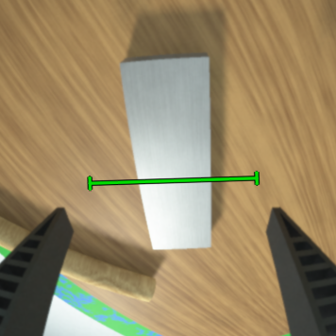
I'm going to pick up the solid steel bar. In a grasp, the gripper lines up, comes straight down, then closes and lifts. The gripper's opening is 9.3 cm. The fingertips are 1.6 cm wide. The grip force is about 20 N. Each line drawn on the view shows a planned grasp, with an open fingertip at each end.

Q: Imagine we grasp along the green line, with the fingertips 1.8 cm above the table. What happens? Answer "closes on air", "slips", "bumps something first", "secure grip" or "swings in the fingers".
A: closes on air
